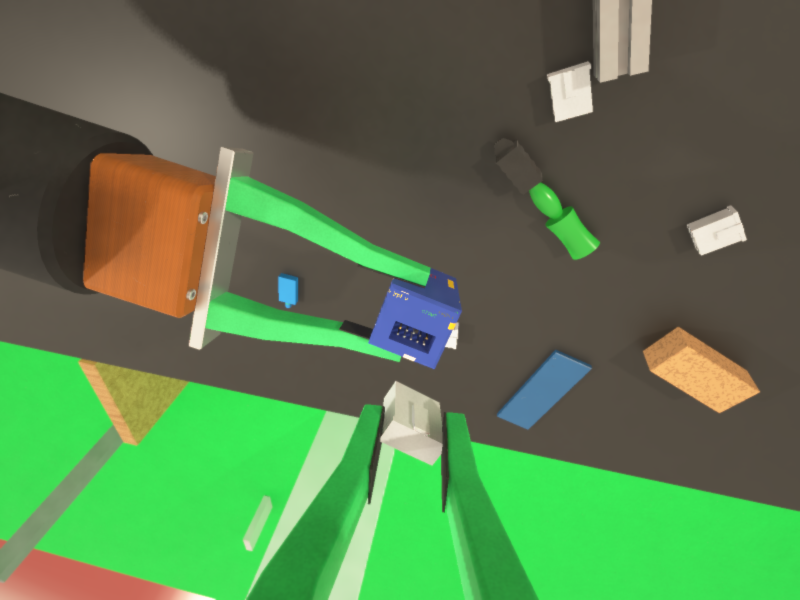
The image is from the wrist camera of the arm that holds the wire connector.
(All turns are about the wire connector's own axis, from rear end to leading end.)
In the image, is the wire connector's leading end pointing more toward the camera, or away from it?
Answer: Away

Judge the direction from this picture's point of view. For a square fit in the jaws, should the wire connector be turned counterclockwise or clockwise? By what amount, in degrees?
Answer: Counterclockwise, 27 deg
